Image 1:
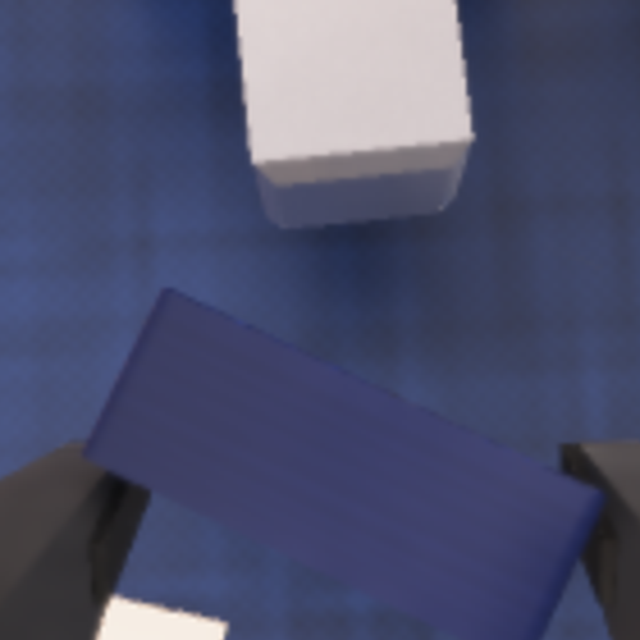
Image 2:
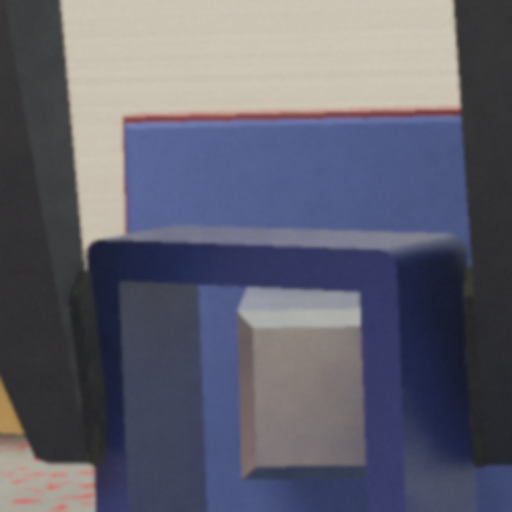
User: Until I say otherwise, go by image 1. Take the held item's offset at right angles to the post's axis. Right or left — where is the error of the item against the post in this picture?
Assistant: Left

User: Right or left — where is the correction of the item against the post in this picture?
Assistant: Right

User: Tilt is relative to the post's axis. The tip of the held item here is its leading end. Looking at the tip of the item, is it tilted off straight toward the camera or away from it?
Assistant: Toward

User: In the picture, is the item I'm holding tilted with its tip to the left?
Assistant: No

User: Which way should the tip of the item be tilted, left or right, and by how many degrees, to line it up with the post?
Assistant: Left, 32 degrees

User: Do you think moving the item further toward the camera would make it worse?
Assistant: Yes

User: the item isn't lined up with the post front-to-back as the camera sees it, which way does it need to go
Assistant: back, away from the camera
